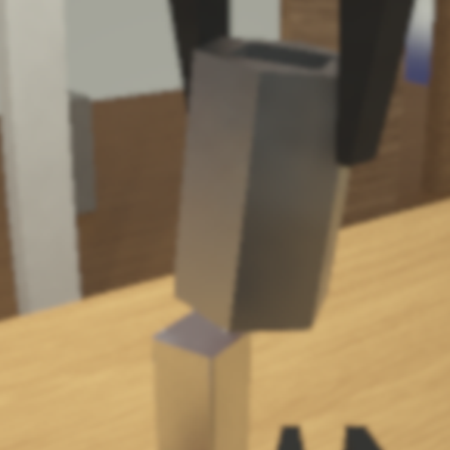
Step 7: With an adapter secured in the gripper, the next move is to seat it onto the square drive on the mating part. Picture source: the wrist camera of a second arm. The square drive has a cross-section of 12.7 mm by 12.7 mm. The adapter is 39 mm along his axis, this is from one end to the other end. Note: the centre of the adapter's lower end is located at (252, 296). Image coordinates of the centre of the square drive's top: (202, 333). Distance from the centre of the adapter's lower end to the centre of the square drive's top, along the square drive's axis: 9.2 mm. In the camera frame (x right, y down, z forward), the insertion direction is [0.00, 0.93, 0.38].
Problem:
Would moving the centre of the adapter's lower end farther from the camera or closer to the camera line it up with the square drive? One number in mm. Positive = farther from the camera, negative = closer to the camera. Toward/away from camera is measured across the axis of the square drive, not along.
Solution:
4.8
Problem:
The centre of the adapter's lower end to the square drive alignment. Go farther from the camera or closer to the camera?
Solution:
farther
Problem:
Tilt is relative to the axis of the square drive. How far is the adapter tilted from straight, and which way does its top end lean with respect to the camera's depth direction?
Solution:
4 degrees, top end toward the camera
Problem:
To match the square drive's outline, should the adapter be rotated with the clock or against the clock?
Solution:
with
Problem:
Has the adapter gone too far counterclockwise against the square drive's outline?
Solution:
Yes
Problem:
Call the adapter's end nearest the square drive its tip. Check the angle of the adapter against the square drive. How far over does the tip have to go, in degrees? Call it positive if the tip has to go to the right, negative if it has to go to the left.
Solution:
+6°
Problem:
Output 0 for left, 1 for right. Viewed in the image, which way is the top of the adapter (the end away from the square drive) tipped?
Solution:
1
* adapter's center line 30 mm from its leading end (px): (276, 113)
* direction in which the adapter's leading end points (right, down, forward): [-0.09, 0.89, 0.44]
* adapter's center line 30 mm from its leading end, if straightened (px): (255, 108)
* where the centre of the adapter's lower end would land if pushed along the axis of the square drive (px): (251, 347)
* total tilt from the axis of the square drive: 7 deg
